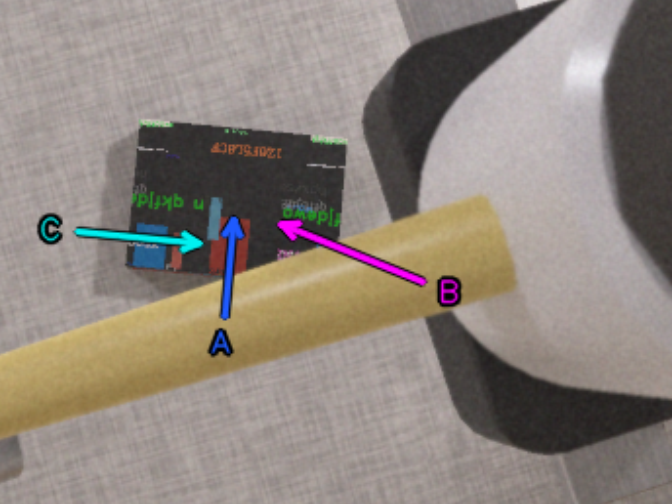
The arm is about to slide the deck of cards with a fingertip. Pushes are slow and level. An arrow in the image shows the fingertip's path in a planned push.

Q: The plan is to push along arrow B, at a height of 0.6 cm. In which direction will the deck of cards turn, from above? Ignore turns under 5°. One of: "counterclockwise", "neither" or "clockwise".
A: neither

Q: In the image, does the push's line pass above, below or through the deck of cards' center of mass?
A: Through it

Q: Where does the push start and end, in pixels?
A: From [422, 281] to [281, 224]
